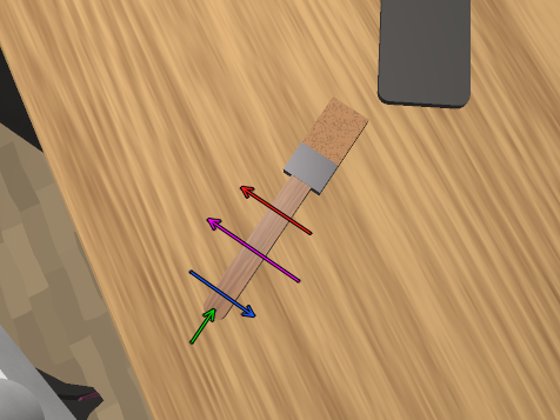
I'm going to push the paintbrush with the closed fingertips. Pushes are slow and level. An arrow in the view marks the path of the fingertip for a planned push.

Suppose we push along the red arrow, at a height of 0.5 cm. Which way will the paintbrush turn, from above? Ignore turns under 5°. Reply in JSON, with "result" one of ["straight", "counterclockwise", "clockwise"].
{"result": "clockwise"}
